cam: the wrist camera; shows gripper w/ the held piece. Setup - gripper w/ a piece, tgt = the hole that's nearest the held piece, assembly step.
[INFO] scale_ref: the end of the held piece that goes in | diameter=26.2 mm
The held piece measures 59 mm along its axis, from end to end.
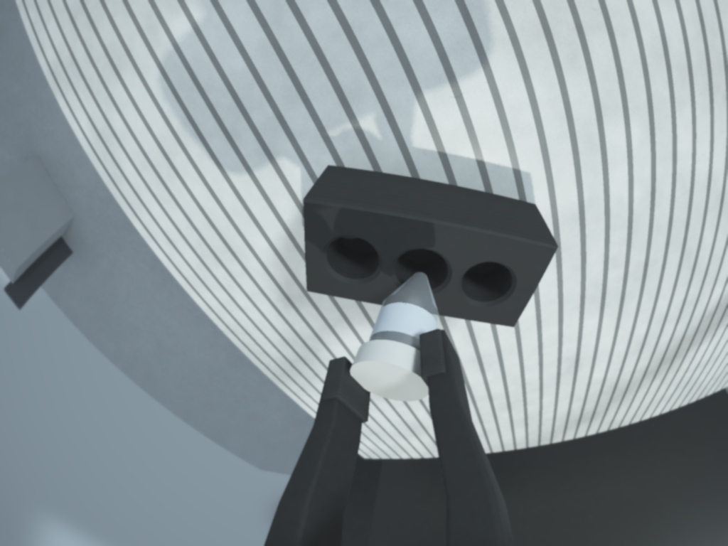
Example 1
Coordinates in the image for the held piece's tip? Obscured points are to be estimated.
(420, 276)
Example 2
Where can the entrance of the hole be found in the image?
(421, 273)
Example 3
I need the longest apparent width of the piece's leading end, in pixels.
13
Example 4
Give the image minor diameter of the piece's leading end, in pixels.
9
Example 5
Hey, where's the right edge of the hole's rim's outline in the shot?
(448, 274)
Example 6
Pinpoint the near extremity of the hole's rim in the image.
(422, 251)
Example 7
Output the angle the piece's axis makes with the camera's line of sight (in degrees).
46
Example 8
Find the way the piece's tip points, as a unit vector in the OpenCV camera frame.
[0.31, -0.68, 0.66]
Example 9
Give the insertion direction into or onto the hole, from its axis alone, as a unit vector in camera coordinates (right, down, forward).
[0.17, -0.64, 0.75]
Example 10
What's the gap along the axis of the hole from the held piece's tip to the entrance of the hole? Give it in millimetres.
3.3 mm
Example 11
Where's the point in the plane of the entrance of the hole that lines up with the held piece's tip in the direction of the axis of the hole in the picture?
(420, 272)
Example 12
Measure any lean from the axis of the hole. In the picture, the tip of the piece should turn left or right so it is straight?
left
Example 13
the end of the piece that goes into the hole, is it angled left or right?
right
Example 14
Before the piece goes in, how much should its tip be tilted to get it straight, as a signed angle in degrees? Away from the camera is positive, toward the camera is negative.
+5°
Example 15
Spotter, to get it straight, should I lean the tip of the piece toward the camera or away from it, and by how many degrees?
Away from the camera, 5°
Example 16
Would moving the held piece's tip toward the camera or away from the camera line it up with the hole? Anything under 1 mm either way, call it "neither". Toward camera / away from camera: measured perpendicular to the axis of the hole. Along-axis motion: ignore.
neither
